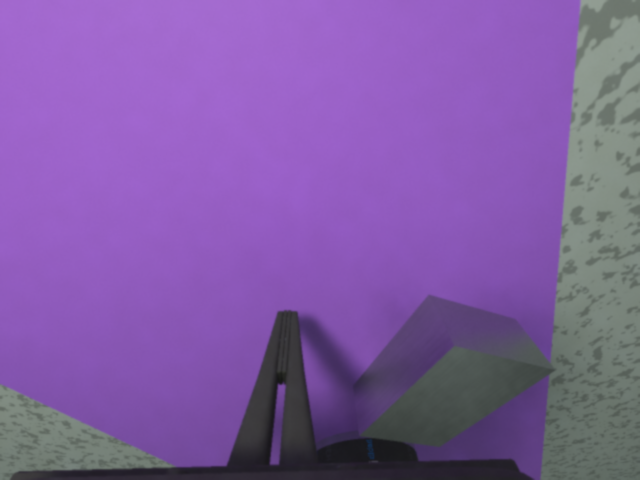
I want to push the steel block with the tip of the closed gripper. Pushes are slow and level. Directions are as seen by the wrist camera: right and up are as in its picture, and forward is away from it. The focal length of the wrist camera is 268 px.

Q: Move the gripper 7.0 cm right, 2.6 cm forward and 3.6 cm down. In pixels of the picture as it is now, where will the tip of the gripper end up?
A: [431, 372]

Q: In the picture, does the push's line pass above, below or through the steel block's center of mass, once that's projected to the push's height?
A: Through it

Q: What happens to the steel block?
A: It slides along with almost no turn.

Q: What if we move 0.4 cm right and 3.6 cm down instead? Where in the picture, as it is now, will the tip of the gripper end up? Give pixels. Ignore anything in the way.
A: [297, 402]

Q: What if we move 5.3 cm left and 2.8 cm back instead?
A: [105, 341]
